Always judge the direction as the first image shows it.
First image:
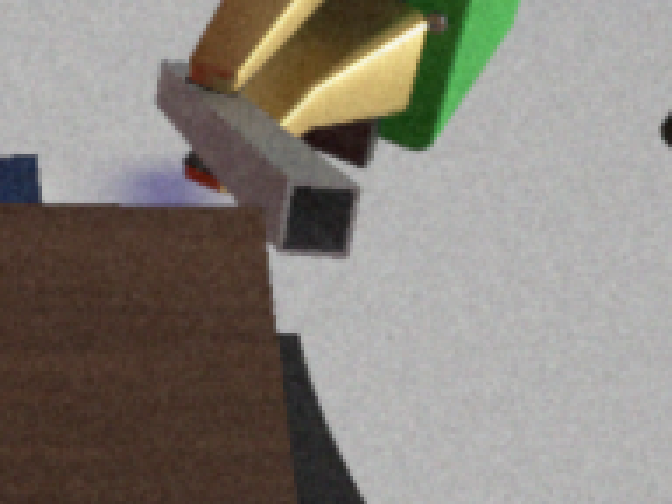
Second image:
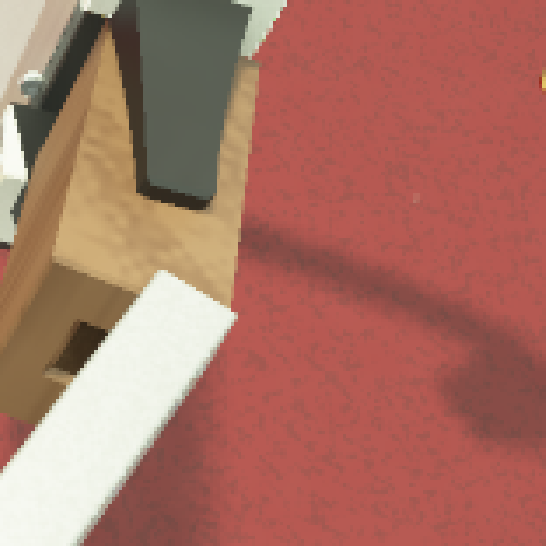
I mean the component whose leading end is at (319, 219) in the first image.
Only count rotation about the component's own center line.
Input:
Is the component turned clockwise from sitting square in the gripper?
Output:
Yes

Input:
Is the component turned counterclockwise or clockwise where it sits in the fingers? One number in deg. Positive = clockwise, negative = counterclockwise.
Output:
11
